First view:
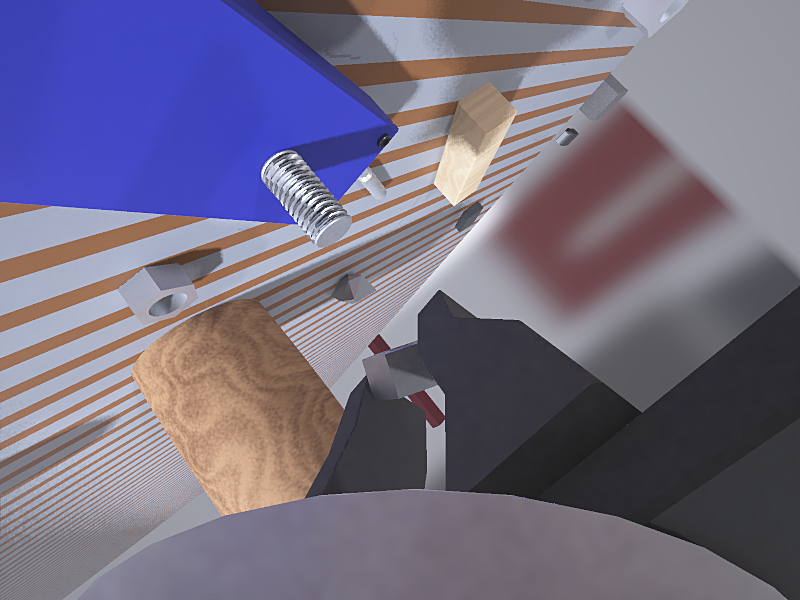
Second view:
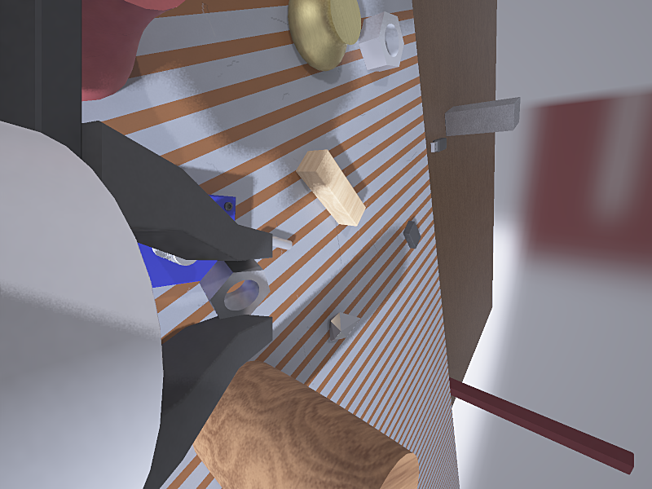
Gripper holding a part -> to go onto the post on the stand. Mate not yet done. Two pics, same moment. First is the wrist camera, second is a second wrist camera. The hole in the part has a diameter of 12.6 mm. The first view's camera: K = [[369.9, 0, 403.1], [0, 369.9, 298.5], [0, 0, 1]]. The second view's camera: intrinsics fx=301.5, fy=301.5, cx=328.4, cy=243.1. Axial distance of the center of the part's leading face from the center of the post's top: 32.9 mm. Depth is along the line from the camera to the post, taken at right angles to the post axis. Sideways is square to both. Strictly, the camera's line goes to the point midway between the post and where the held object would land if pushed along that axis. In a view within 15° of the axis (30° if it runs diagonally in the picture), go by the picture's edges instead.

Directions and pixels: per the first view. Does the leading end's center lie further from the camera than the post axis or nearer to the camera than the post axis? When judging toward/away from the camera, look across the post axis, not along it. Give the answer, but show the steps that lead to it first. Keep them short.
The first view: leading end at (405, 345), post at (334, 233)
The second view: leading end at (230, 278), post at (187, 252)
Let g be the gap along the axis, d the offset away from the first view's camera, and s the offset to the right in the first view
s ≈ -4.0 mm
In the first view it looks 31.1 mm out along the axis: 0.93 g + 0.38 d + 0.01 s = 31.1
In the second view it looks 16.4 mm out along the axis: 0.45 g + 0.89 d + 0.04 s = 16.4
Solving: g = 32.6 mm, d = 2.1 mm
So: Further
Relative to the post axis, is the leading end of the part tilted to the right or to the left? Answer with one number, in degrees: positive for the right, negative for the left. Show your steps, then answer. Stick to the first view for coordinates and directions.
Leading end at (405, 345)
10 mm back along its center line: (418, 384)
If it were straight, that would be at (431, 377)
The difference has a component of 15.0 px to the left
At about 4.16 px/mm, that's 15.0 / 4.16 = 3.6 mm
Its tail end leans asin(3.6 / 10) = 21° that way, so its leading end points to the right
So: 21
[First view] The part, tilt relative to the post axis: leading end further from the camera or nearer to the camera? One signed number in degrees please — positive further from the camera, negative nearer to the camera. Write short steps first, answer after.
If it were straight, the part would be seen about 88° from end-on
It's seen about 91° from end-on
Its tail end leans 91 - 88 = 3° further from the camera, so its leading end points nearer to the camera
So: -3
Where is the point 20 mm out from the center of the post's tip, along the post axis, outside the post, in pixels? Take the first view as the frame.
(384, 293)
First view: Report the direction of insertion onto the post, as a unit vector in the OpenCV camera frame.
[-0.63, -0.76, 0.13]
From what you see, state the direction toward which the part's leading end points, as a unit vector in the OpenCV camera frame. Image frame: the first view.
[-0.31, -0.94, 0.10]
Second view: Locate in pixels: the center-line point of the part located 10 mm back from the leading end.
(242, 295)
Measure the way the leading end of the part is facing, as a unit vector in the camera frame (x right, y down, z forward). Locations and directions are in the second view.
[-0.62, -0.48, 0.63]
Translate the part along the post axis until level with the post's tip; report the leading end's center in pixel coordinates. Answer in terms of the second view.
(187, 262)
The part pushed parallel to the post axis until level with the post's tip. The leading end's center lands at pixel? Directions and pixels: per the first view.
(324, 244)
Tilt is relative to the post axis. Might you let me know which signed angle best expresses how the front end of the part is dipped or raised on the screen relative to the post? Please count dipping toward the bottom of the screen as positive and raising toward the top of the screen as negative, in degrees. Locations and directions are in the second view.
-21°
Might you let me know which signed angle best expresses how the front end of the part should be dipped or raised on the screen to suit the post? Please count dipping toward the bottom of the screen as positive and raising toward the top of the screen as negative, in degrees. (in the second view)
+21°
